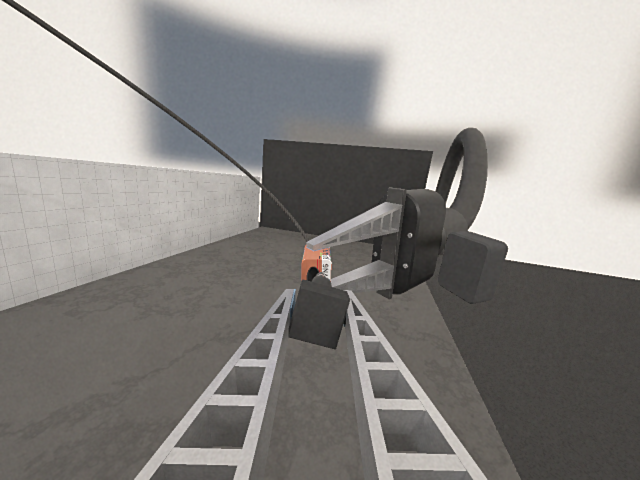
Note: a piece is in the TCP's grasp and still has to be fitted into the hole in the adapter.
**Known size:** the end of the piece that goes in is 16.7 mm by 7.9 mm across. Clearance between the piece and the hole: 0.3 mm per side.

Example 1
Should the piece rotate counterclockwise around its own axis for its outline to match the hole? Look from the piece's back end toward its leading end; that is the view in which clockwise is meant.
yes

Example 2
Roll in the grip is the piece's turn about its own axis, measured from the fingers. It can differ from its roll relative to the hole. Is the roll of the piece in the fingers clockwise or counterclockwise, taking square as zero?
clockwise

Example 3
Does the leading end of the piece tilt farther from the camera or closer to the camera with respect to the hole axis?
farther

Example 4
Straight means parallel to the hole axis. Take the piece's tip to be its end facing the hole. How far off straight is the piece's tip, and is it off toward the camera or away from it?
14°, away from the camera

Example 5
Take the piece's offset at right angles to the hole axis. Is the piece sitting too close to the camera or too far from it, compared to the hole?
Too close

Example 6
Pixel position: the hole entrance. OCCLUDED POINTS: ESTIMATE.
(313, 278)

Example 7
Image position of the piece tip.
(318, 283)

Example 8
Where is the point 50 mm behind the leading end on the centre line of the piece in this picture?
(318, 308)

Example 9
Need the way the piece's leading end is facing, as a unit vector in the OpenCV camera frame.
[-0.01, -0.07, 1.00]

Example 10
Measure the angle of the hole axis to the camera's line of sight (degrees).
28 degrees

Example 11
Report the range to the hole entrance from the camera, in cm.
18.0 cm

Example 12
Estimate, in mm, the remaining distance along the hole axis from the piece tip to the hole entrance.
10.1 mm

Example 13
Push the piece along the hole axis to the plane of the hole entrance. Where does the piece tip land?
(318, 276)

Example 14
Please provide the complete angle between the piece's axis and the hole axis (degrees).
14 degrees
